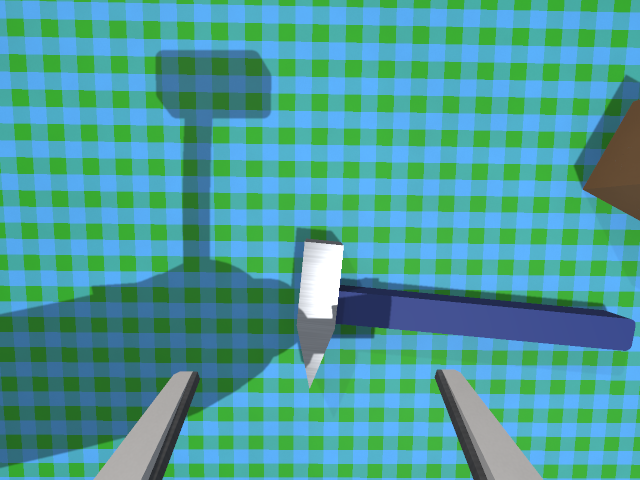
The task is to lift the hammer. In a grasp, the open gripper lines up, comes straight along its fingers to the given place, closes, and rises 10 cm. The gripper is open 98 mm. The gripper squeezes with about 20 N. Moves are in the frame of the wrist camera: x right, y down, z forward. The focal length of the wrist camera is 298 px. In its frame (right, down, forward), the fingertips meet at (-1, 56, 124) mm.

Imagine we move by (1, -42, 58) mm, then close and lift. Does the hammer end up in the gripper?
Yes.
